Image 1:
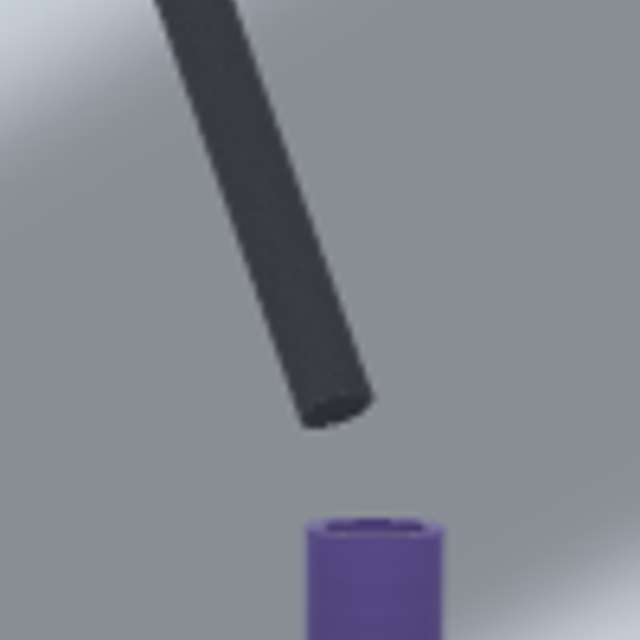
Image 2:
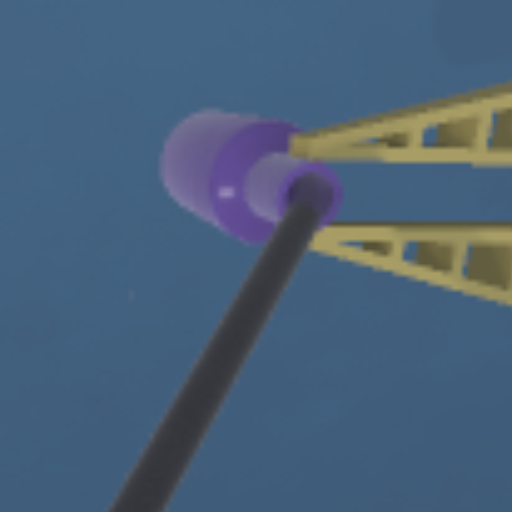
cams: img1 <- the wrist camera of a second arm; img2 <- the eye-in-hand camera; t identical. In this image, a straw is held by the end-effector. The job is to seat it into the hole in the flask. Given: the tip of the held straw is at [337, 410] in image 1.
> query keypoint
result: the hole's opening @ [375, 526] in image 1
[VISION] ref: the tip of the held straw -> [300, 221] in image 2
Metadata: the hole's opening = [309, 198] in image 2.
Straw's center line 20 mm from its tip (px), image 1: [262, 195]
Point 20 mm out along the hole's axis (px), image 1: [376, 275]
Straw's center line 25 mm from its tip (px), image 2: [264, 286]
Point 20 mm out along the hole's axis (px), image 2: [337, 208]
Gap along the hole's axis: 9 mm
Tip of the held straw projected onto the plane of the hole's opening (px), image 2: [289, 216]
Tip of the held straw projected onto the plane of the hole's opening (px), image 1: [337, 521]
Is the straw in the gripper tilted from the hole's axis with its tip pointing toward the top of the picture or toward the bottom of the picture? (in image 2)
Up
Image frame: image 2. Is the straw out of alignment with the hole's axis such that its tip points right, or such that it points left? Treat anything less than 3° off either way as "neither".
Right
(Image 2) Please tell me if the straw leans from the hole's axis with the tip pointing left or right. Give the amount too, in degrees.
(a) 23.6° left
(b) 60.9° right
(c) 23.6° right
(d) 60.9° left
c
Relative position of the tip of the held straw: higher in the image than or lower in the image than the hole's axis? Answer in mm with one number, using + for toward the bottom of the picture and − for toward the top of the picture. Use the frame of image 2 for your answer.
3
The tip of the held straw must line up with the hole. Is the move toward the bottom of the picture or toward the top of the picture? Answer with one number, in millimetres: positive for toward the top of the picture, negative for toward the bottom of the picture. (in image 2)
3
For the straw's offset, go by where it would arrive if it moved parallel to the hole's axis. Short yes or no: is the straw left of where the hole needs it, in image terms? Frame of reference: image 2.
Yes
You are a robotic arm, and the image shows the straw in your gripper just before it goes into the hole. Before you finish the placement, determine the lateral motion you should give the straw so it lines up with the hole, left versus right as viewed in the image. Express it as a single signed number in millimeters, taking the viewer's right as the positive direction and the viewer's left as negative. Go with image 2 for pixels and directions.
+3 mm
